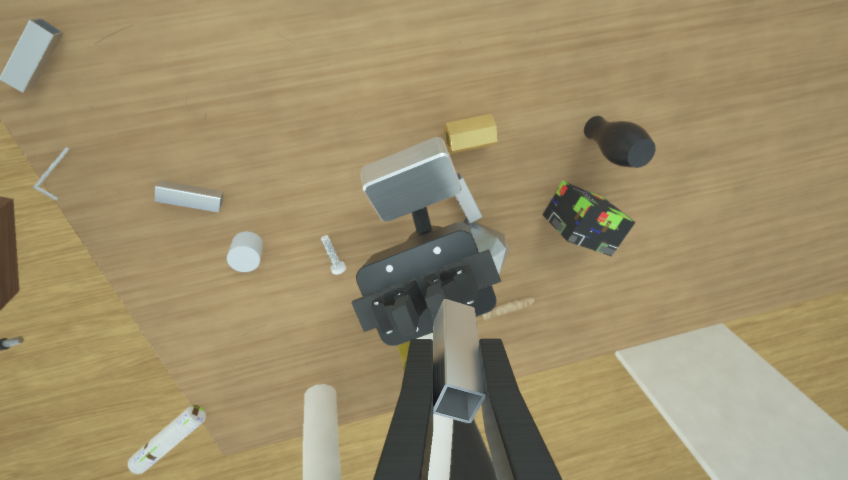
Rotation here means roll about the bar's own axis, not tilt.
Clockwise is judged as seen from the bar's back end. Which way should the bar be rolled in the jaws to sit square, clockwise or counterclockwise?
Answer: Counterclockwise
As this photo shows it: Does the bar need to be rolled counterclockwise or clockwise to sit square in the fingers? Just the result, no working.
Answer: Counterclockwise
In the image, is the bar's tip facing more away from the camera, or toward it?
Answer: Away
